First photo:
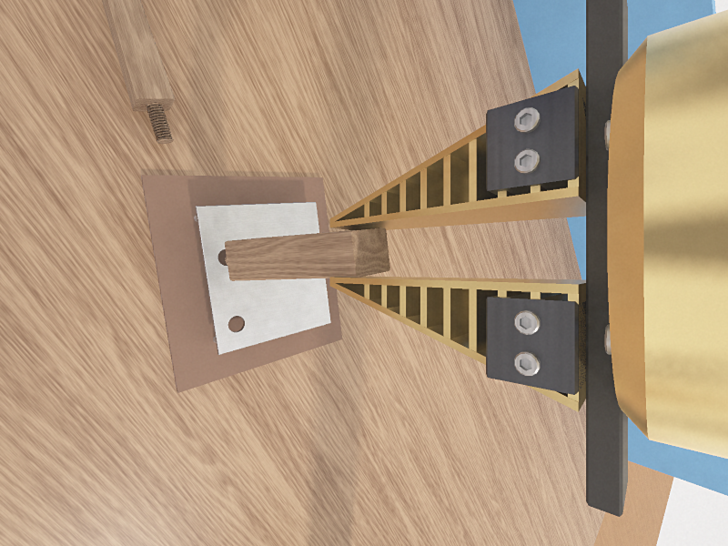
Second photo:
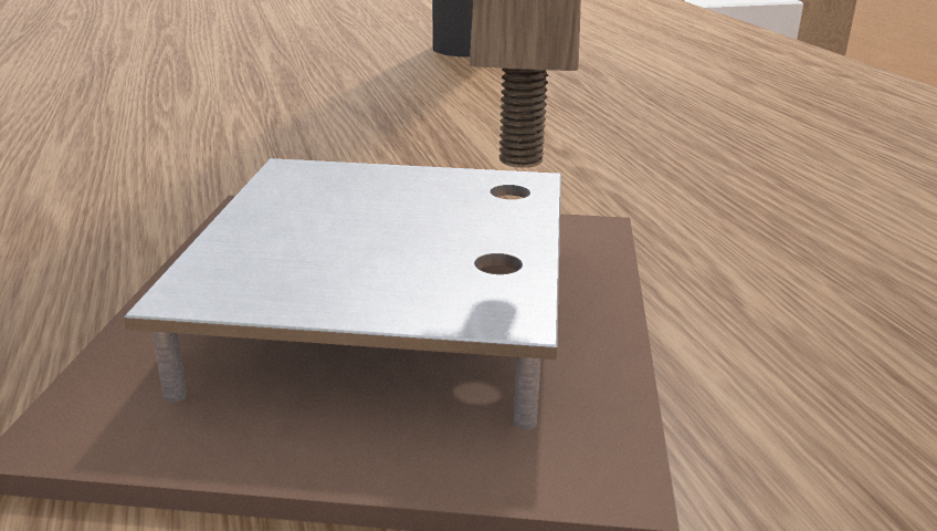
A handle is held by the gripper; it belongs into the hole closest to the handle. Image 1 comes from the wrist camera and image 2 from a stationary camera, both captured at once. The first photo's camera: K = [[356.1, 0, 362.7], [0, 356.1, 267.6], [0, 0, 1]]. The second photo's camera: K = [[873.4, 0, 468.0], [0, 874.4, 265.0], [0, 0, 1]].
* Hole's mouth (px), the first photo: [226, 257]
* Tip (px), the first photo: [233, 259]
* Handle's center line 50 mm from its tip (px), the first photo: [266, 257]
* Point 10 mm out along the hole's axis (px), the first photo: [231, 257]
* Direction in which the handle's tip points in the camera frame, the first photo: [-0.62, 0.00, 0.79]
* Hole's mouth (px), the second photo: [498, 263]
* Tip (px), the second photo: [520, 160]
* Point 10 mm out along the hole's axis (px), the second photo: [499, 224]
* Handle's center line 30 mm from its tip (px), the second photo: [527, 21]
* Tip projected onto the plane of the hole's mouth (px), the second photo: [516, 262]
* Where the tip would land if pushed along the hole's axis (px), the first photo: [220, 260]

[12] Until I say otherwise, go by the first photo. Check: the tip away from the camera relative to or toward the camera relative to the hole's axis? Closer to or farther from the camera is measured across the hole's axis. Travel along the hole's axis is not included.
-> Toward

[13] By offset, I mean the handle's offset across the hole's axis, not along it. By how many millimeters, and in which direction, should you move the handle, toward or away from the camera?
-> 3.9 mm away from the camera

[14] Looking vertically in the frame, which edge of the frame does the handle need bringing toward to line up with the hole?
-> The top edge

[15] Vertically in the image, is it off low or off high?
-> Low

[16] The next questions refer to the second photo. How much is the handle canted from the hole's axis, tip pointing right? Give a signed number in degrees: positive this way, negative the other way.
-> 0
